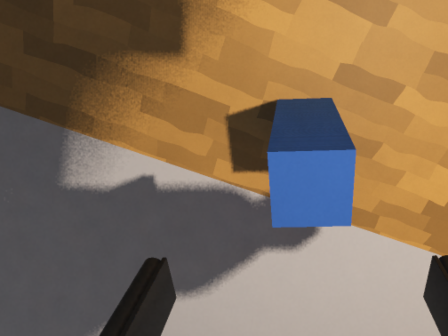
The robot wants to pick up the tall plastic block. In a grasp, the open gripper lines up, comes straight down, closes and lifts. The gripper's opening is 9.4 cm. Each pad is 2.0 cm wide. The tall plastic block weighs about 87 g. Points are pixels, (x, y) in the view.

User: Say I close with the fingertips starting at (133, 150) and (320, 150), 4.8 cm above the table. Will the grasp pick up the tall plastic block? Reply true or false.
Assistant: false
